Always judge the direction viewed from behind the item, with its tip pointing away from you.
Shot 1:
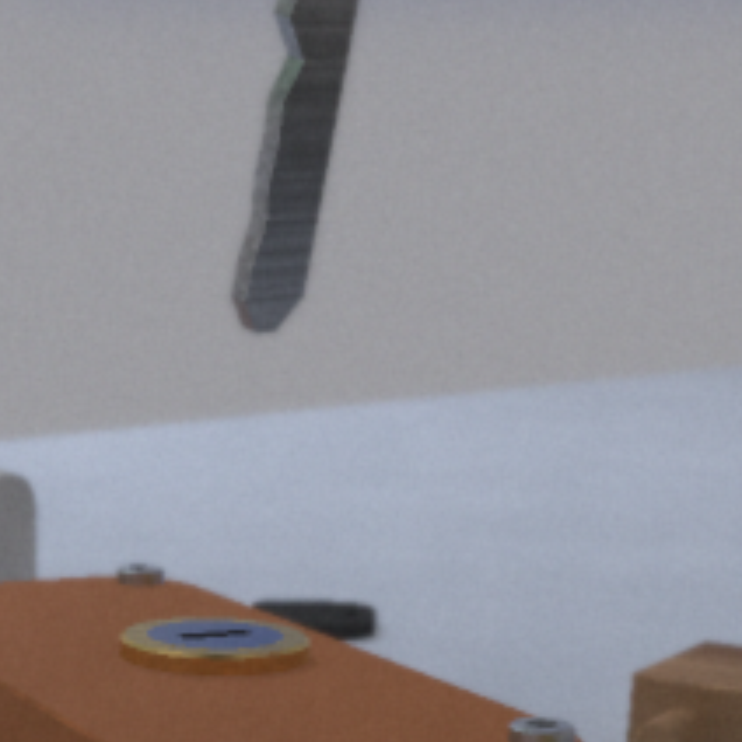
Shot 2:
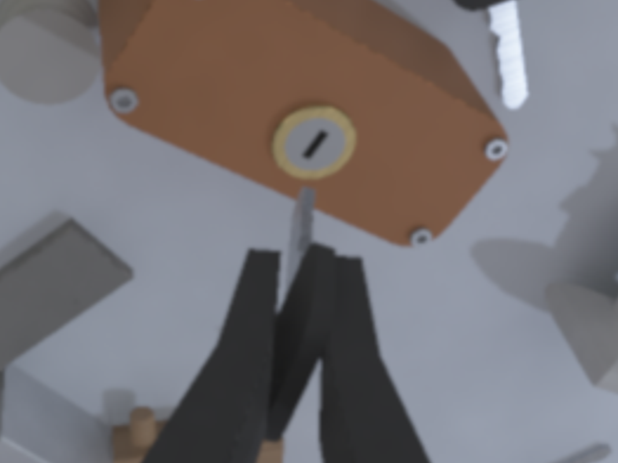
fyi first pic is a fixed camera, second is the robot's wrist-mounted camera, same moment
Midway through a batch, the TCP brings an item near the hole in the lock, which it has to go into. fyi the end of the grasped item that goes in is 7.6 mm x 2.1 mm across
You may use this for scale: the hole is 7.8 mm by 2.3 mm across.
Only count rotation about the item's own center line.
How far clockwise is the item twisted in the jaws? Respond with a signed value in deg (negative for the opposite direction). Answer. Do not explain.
17
